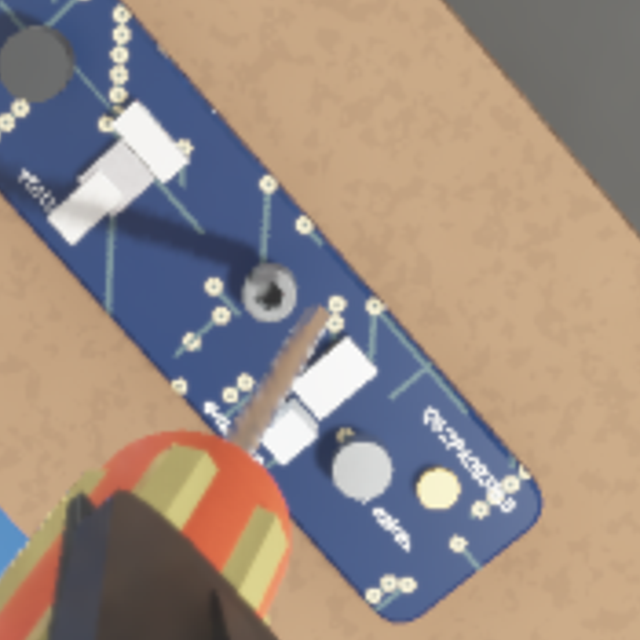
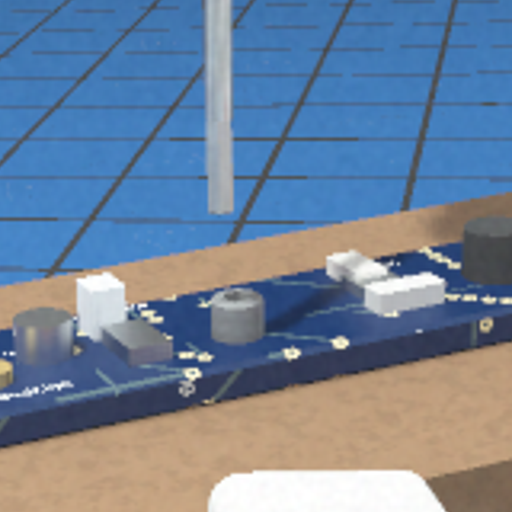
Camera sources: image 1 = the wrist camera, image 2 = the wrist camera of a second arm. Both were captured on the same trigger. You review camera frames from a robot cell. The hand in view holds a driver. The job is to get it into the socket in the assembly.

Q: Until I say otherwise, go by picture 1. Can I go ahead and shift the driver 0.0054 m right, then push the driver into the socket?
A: Not yet. That move goes the wrong way. Swing the driver's tail end 6.4 degrees right, pivoting on its tip. Shift the driver 0.0054 m left. Then push it straight in.
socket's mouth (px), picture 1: (269, 296)
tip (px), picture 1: (316, 317)
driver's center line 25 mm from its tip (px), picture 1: (282, 374)
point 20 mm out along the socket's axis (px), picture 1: (261, 331)
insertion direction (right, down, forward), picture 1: [0.08, -0.32, 0.95]
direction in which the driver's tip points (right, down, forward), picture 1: [0.19, -0.34, 0.92]
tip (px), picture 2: (220, 212)
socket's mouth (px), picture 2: (236, 296)
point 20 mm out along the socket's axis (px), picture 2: (234, 122)
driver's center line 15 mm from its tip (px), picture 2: (218, 71)
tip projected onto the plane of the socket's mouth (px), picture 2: (222, 312)
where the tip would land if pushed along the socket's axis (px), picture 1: (318, 298)

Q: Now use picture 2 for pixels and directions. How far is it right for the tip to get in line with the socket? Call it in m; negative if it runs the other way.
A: 0.0016

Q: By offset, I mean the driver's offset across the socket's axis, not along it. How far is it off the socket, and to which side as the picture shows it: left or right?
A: 1.6 mm to the left

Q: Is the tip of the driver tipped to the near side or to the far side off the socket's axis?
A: near side
